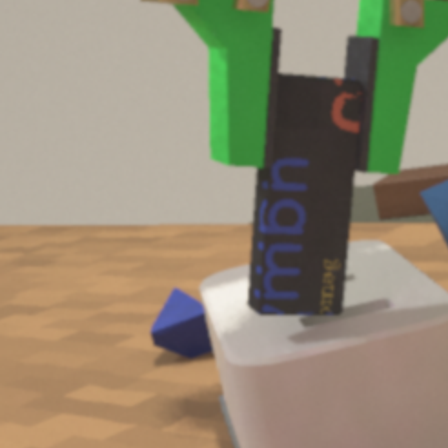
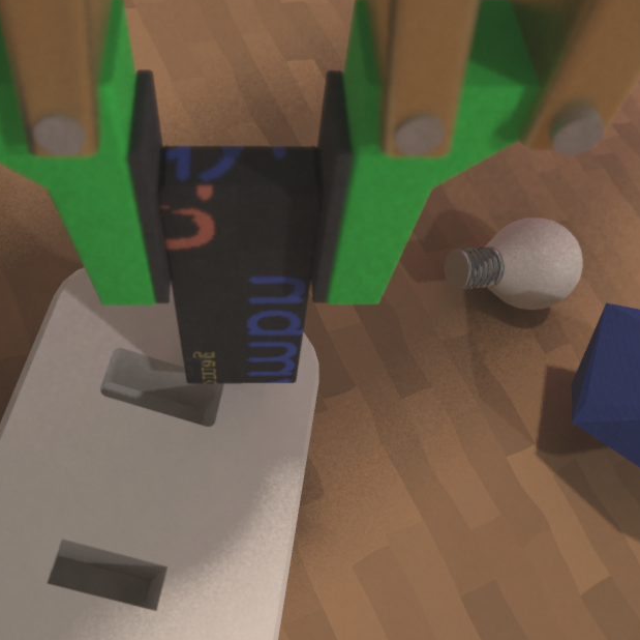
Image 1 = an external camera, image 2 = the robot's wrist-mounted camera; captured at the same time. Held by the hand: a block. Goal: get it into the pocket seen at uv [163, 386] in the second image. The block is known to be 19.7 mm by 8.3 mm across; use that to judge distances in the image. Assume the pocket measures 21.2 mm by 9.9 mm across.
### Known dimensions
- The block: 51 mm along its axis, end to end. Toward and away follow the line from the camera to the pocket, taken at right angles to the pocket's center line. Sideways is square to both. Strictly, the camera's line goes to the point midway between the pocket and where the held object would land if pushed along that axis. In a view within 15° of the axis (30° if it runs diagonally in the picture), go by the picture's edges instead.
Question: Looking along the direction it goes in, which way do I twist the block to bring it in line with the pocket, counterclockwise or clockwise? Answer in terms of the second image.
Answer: Twist it 12° clockwise.
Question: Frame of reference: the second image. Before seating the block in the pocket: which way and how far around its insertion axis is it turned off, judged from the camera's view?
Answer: counterclockwise 12°
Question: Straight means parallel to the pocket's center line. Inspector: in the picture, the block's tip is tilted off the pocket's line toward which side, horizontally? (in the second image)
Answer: Right
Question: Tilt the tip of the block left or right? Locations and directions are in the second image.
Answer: Left
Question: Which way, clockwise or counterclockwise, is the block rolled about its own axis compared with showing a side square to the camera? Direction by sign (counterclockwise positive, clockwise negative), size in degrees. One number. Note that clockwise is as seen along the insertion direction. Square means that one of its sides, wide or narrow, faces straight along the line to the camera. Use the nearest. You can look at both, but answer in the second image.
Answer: 0
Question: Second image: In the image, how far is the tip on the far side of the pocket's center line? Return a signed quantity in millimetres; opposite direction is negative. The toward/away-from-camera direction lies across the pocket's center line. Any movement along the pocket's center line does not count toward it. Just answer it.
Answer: 9.4
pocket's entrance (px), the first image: (346, 312)
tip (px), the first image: (294, 312)
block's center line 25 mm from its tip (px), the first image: (303, 199)
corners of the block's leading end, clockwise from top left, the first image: (250, 309), (327, 309), (339, 316), (260, 316)
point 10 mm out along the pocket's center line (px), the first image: (338, 270)
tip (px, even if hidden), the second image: (241, 365)
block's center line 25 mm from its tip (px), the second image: (241, 288)
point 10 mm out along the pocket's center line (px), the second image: (174, 364)
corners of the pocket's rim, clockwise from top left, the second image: (114, 345), (225, 380), (213, 428), (98, 394)
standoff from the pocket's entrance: 4.4 mm
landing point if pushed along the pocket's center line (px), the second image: (235, 374)
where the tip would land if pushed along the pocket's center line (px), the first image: (298, 331)
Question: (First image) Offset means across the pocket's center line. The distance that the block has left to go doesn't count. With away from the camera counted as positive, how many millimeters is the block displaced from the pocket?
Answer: -8.1 mm
